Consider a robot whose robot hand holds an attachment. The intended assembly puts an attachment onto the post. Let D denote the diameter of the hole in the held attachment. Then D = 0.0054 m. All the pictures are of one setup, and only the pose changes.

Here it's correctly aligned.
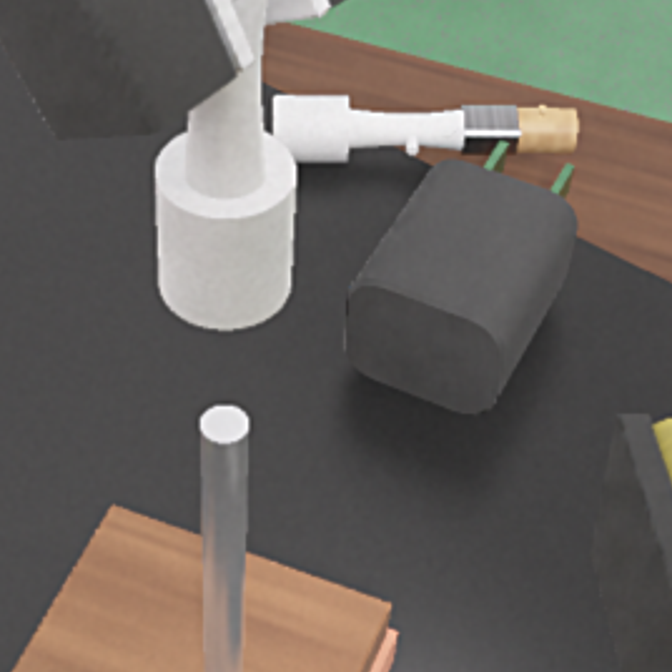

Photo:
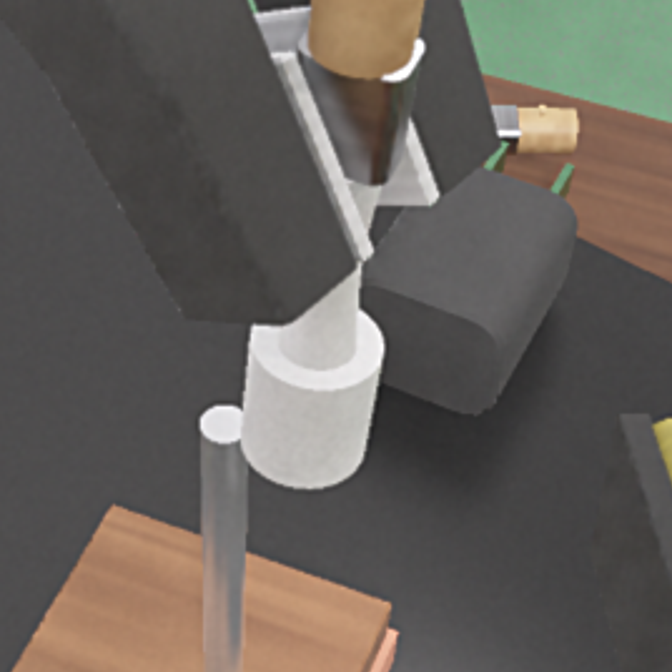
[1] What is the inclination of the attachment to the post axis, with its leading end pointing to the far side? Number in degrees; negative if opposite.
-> -2.7
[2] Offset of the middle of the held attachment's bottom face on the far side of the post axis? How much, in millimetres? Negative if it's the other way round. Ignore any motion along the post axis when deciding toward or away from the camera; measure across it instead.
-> -6.5
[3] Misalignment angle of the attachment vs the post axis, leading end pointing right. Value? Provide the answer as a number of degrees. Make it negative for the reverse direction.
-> -3.3
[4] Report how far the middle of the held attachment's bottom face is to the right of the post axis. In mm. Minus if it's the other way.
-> 7.9
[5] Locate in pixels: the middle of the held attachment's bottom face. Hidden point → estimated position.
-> (302, 442)
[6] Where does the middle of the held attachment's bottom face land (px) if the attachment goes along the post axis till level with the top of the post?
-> (300, 475)
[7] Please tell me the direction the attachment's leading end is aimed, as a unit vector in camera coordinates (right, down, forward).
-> [-0.06, 0.66, 0.75]

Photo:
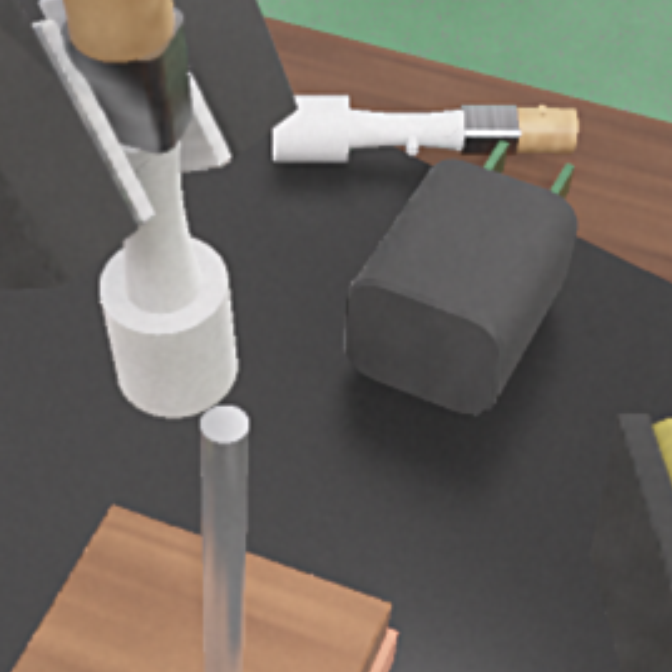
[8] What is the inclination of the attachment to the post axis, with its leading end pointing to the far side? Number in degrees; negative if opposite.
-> 5.3
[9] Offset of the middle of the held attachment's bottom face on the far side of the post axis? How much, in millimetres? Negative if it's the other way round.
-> 3.5
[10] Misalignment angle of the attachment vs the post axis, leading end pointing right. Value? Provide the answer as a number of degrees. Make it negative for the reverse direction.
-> 4.4
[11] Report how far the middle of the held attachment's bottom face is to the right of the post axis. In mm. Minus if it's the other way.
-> -4.8
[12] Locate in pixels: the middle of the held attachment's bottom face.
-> (177, 370)
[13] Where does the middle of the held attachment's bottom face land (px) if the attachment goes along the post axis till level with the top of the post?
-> (178, 399)
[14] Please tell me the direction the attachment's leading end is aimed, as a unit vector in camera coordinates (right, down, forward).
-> [0.08, 0.55, 0.83]
